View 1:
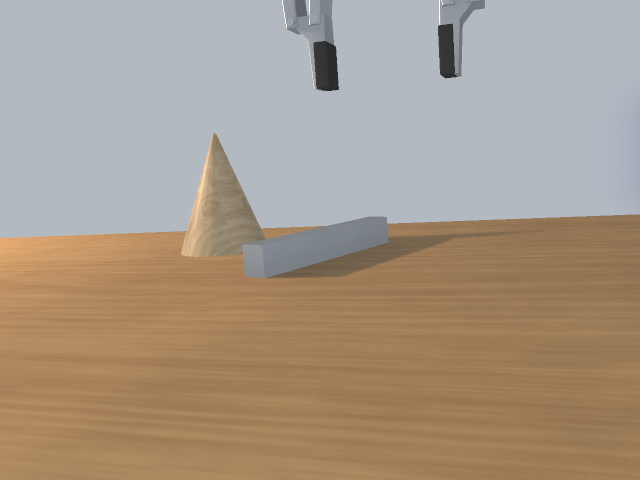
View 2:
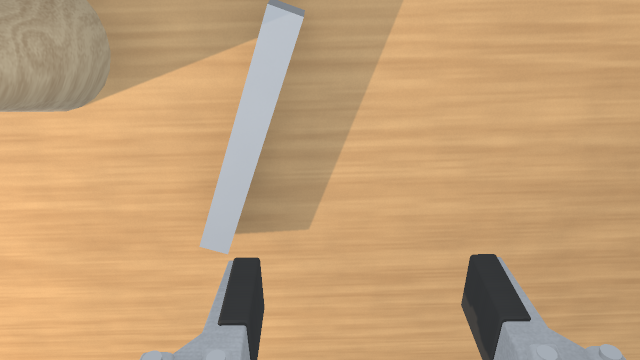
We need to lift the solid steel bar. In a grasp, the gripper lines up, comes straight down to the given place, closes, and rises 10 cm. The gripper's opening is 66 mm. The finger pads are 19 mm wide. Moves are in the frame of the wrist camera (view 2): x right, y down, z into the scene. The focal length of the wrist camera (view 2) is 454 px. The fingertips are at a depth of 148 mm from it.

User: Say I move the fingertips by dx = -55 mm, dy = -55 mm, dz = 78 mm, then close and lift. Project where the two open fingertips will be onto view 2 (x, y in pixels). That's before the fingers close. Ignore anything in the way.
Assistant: (170, 137) and (303, 136)

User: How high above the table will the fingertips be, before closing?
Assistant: 13 mm

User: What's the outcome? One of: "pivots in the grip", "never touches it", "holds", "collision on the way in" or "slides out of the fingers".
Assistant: holds

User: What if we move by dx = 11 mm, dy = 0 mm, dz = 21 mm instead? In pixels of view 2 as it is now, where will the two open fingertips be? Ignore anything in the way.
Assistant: (299, 271) and (476, 268)

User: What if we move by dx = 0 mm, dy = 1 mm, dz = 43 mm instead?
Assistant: (275, 261) and (432, 259)

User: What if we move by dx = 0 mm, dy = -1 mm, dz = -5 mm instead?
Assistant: (260, 283) and (470, 280)

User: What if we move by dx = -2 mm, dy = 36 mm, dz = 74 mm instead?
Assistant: (276, 321) and (411, 319)
